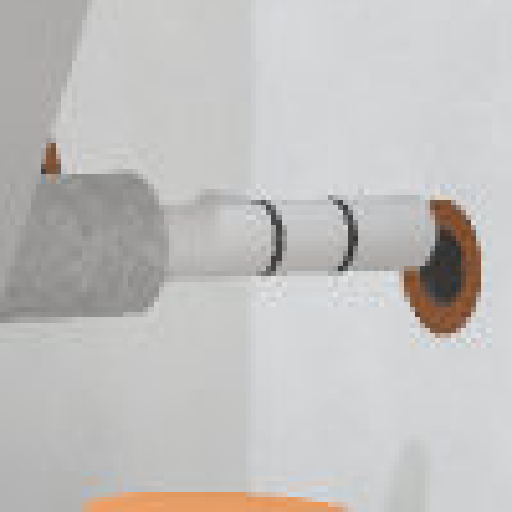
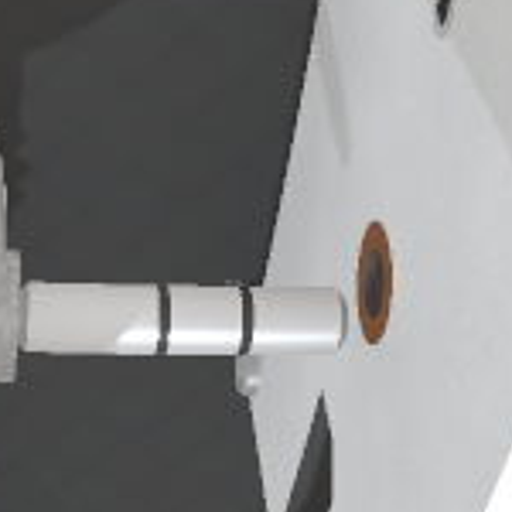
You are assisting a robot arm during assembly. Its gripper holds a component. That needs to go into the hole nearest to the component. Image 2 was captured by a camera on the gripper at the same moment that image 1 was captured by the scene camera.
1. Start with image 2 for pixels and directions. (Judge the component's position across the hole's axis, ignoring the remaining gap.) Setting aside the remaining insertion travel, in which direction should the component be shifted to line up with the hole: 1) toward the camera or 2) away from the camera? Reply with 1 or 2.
2
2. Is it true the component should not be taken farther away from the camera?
No
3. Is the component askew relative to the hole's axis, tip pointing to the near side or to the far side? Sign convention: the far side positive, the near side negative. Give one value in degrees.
0
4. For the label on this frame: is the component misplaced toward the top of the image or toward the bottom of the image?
Bottom
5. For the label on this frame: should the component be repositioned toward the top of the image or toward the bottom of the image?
Top
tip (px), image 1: x=422, y=231
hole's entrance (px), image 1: x=441, y=266
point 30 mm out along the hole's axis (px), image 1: x=150, y=280
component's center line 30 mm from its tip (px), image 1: x=128, y=243
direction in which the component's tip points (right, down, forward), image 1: [0.83, -0.06, 0.56]
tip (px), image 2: x=342, y=320
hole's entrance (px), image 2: x=374, y=283
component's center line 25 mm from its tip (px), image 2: x=71, y=318
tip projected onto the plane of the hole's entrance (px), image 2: x=377, y=320
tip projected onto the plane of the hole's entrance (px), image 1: x=454, y=230
